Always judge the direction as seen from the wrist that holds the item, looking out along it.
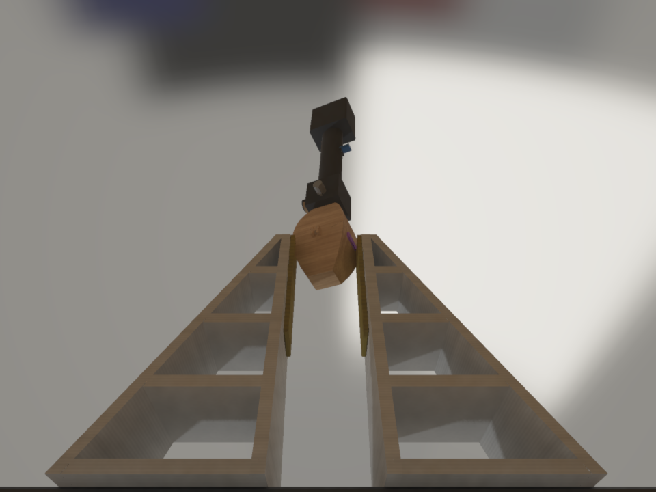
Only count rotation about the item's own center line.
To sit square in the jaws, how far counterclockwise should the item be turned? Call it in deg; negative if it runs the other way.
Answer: -23

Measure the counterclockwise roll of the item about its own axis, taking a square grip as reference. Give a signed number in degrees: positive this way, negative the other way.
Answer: 23
